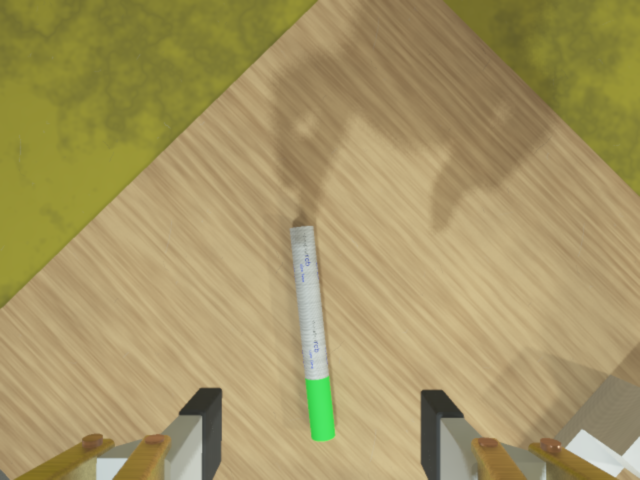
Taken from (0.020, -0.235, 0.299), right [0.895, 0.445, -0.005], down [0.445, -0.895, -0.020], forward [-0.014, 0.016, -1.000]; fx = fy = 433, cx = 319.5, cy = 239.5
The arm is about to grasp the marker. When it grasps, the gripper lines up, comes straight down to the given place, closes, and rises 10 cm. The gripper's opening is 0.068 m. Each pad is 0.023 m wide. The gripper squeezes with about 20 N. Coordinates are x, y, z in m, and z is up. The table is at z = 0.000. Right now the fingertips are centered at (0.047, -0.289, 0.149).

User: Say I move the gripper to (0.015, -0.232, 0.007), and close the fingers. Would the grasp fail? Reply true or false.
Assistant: false

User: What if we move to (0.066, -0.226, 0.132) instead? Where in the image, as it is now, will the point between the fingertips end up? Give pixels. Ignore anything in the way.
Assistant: (439, 282)
